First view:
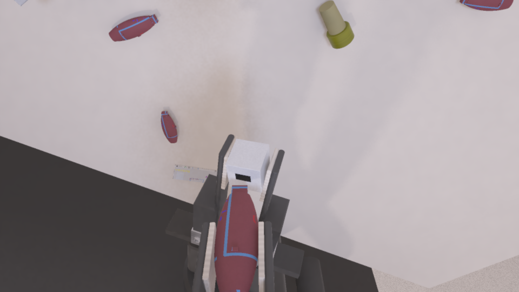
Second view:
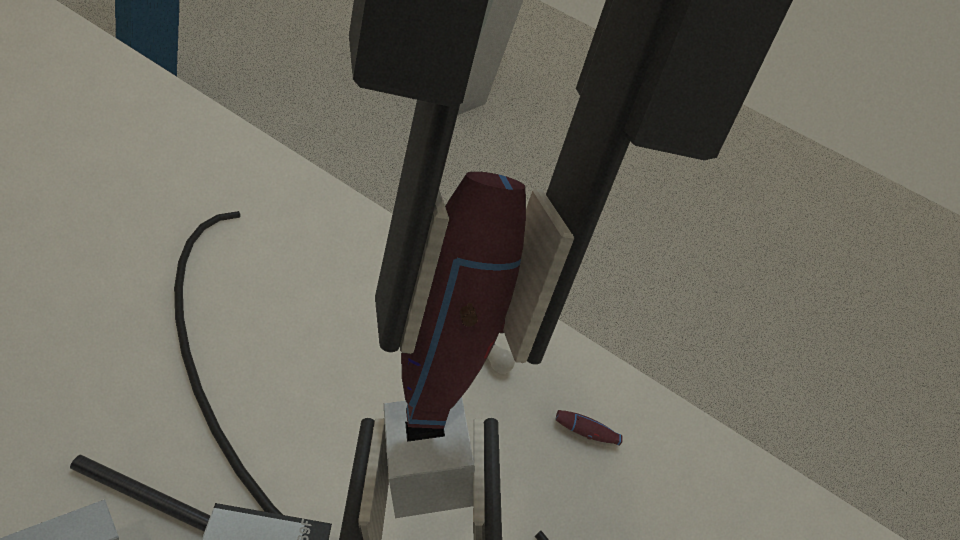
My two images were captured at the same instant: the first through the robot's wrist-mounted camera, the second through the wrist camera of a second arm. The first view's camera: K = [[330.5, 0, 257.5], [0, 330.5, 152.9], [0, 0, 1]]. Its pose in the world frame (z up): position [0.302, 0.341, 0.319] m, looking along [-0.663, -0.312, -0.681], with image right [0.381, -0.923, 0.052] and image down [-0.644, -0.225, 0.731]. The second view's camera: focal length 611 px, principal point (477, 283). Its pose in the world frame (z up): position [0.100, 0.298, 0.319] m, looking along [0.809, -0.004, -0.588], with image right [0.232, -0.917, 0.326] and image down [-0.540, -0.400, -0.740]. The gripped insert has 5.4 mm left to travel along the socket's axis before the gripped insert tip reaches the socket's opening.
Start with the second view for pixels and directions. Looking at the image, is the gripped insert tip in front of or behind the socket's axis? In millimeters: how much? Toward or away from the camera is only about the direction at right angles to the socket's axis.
1.4 mm in front

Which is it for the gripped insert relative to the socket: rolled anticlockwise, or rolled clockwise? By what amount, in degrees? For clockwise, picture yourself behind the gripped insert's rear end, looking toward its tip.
0°

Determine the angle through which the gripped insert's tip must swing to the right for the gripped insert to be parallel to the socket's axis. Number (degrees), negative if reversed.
16

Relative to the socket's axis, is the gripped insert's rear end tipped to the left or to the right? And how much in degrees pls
16° right

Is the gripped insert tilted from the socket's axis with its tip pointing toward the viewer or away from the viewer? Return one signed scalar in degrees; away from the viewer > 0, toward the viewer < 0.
-11

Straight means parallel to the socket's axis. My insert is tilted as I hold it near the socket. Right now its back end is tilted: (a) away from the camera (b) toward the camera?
a
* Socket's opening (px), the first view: (243, 177)
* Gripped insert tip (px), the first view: (239, 188)
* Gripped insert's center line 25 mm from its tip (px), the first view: (237, 230)
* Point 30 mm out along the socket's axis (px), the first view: (222, 232)
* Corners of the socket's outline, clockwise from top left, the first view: (234, 173), (250, 176), (251, 182), (235, 179)
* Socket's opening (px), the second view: (424, 428)
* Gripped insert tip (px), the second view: (424, 420)
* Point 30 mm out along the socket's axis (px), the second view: (417, 333)
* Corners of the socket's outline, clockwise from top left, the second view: (405, 421), (442, 416), (445, 436), (407, 441)
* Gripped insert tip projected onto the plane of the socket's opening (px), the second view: (425, 434)
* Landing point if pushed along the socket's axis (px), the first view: (243, 179)
